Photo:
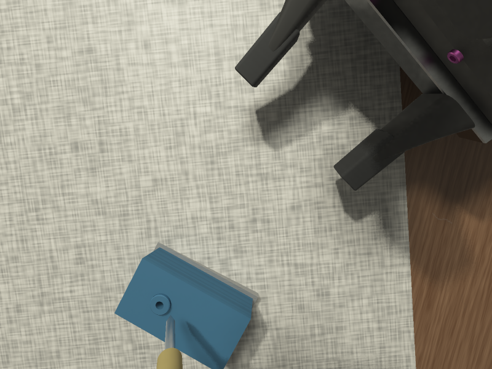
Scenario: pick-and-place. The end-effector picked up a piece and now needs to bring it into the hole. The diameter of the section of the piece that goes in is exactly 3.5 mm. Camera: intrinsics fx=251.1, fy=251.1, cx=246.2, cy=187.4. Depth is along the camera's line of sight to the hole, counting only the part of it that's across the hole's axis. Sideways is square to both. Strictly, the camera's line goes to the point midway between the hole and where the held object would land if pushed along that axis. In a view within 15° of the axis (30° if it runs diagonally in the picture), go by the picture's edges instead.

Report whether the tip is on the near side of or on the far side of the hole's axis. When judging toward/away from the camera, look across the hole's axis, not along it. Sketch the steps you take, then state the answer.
Tip at (170, 315), hole at (159, 305)
Gap along the axis ≈ 9.4 mm
Pushed straight in, it lands at (178, 305)
Its miss has a component of 12.0 px to the near side
Scale that way ≈ 2.08 px/mm
Offset = 12.0 / 2.08 = 5.8 mm
So: Near side
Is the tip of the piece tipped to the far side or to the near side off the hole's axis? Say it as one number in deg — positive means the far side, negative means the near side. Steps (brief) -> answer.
Tip at (170, 315)
20 mm back along its center line: (170, 345)
If it were straight, that would be at (149, 346)
The difference has a component of 11.8 px to the near side
At about 2.74 px/mm, that's 11.8 / 2.74 = 4.3 mm
Its back end leans asin(4.3 / 20) = 12° that way, so its tip points to the far side
So: 12
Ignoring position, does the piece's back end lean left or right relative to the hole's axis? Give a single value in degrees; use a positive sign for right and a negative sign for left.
16
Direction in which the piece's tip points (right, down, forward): [-0.28, -0.02, 0.96]
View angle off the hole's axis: 34°
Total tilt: 20°
